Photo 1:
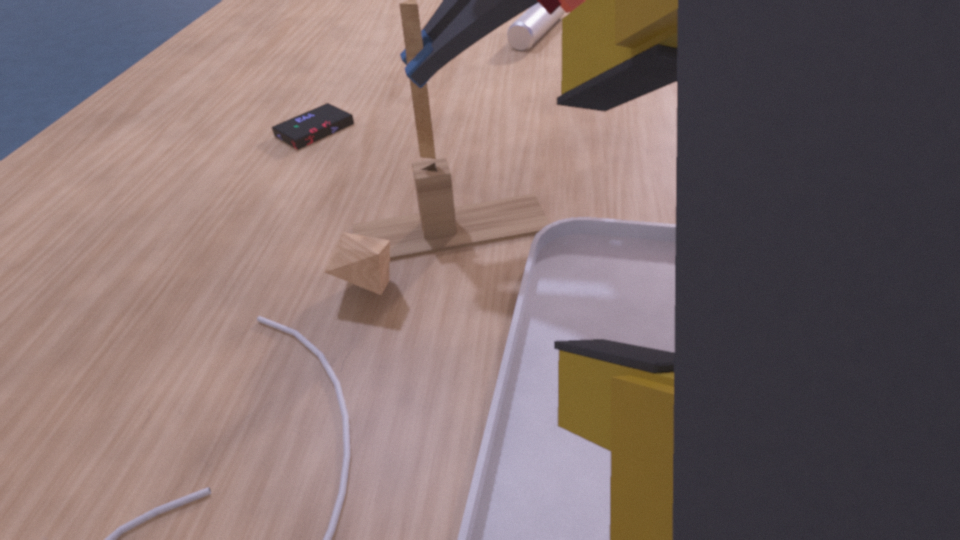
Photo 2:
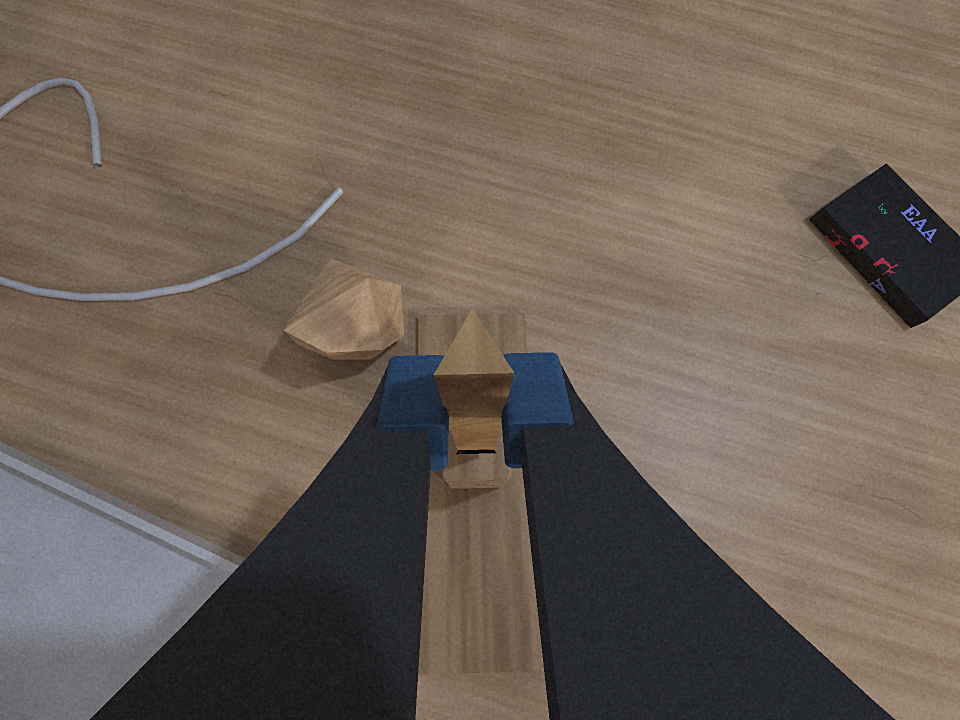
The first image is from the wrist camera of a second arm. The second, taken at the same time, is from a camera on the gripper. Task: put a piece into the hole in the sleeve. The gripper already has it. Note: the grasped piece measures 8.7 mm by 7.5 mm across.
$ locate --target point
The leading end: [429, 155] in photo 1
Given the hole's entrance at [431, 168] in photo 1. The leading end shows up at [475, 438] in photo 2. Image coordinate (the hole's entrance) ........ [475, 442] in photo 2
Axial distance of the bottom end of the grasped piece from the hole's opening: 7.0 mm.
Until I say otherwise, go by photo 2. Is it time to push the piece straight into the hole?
Yes. It's lined up and straight, so push it straight in.
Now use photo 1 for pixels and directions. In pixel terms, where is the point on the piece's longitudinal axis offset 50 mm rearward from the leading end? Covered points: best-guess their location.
[417, 58]
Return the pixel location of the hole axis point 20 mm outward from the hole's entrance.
[426, 132]
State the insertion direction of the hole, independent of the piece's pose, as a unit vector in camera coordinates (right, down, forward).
[0.06, 0.75, 0.66]
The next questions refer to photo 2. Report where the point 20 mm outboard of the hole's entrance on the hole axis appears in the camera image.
[475, 430]
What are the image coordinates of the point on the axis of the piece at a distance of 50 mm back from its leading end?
[474, 396]
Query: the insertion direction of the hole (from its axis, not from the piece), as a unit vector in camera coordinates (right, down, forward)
[0.00, 0.26, 0.97]
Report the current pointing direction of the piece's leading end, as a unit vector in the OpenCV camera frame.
[0.00, 0.26, 0.97]
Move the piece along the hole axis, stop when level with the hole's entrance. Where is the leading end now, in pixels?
[476, 442]
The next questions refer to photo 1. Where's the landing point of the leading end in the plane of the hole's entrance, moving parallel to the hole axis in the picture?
[431, 167]
